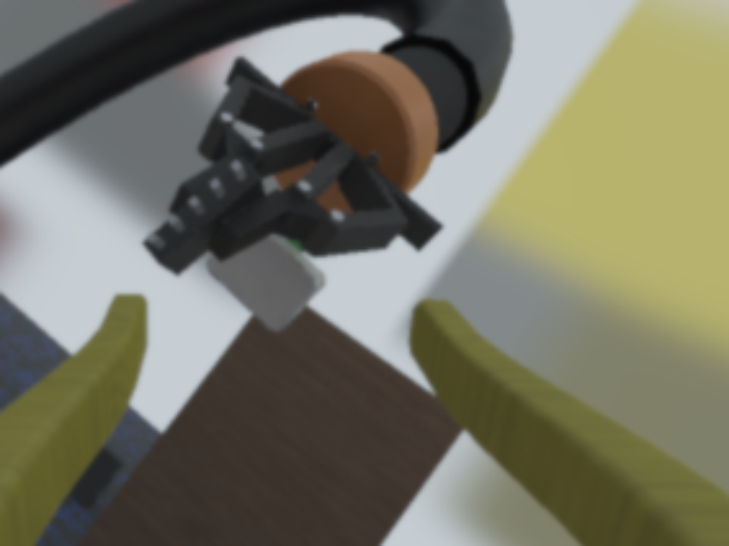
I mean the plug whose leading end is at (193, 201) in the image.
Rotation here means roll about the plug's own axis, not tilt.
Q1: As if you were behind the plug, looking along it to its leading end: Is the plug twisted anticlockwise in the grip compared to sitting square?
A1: yes

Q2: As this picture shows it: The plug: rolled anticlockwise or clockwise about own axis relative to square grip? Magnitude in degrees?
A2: 5.8° clockwise

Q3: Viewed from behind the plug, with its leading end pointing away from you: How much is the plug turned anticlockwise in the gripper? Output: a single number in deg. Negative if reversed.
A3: 5.8

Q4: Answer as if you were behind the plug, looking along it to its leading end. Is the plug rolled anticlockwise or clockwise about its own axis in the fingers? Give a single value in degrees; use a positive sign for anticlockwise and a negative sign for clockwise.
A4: 5.8
